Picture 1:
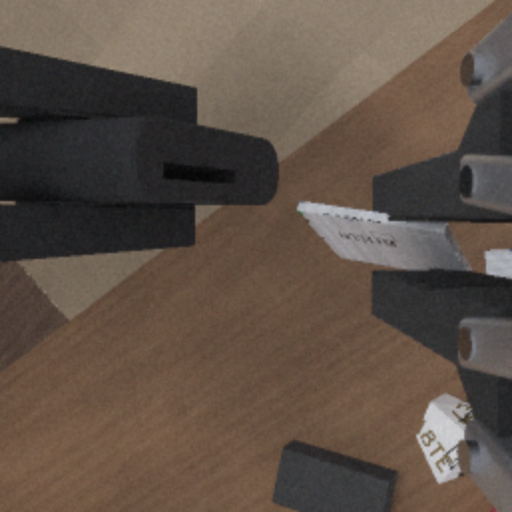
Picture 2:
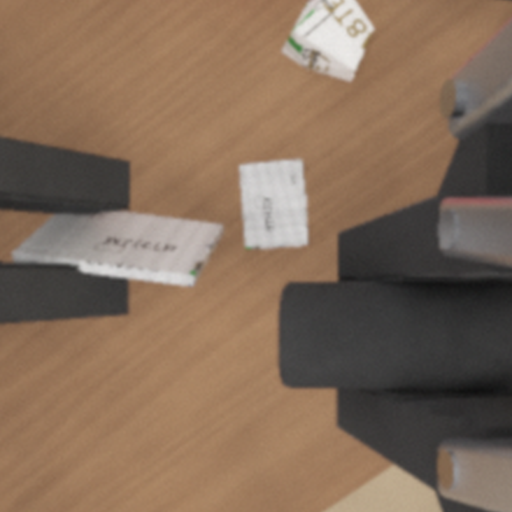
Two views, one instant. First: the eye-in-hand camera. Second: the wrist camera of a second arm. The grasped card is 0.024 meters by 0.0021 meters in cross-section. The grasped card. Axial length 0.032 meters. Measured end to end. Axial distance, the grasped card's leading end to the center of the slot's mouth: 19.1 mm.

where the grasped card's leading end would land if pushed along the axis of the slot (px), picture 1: (243, 229)
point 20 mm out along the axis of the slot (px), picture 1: (290, 173)
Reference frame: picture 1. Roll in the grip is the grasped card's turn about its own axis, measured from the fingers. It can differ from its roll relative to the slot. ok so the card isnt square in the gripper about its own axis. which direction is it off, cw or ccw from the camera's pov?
cw
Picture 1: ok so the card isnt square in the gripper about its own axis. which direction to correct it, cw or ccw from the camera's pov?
ccw
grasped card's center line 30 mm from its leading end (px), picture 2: (51, 232)
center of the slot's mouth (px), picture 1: (203, 174)
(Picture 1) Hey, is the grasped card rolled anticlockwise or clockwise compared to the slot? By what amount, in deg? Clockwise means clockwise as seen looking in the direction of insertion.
clockwise, 26°
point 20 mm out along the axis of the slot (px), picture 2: (180, 317)
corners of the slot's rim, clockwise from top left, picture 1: (163, 162), (236, 170), (236, 184), (163, 178)
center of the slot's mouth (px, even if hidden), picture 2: (298, 318)
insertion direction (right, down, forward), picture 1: [-0.94, 0.00, 0.33]
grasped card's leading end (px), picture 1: (320, 231)
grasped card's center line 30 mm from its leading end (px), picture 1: (450, 252)
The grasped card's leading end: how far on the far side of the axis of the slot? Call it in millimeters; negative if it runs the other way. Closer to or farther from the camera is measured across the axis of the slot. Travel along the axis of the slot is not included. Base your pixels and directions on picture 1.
15.5
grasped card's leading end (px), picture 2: (209, 253)
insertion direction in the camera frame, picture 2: [1.00, 0.01, -0.06]
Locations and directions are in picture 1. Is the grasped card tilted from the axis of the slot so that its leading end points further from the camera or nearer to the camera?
further
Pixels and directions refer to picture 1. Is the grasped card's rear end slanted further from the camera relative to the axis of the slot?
no
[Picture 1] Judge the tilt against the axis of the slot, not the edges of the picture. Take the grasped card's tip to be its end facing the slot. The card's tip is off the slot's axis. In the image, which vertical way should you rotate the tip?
Down
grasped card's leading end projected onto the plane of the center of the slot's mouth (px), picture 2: (310, 254)
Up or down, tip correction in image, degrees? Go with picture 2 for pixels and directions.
Up 7°
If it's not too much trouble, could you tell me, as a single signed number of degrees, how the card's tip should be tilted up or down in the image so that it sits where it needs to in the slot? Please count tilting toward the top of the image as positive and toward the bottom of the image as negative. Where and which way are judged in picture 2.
+7°
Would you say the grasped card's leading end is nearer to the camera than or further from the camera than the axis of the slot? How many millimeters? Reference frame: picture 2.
further, 15.8 mm
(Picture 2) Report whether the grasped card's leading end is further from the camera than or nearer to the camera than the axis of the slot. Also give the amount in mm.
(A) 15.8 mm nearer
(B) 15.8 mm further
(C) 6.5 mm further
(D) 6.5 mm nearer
B
